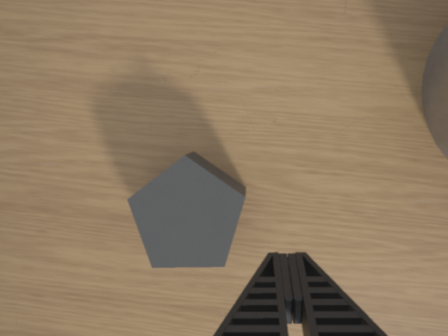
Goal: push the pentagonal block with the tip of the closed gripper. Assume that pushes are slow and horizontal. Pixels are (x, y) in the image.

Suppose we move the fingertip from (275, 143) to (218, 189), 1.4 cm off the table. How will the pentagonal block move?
It slides along with almost no turn.
